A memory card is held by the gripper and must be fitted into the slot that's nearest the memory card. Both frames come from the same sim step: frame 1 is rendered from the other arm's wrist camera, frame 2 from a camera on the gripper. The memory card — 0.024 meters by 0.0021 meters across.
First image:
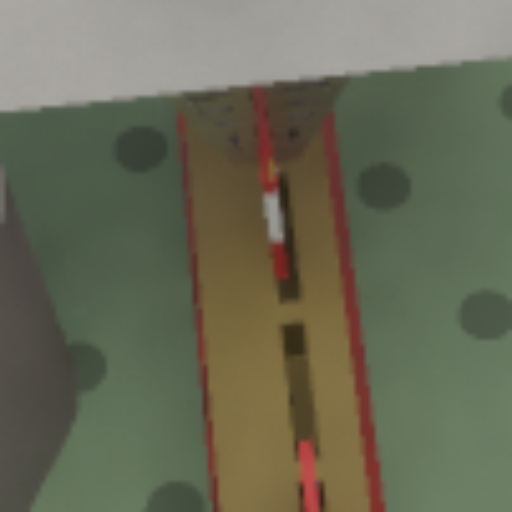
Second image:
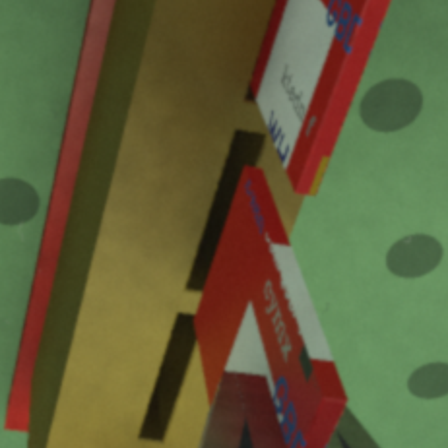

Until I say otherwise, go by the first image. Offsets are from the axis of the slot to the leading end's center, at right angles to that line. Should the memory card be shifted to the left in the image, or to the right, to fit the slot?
It should be shifted to the right.
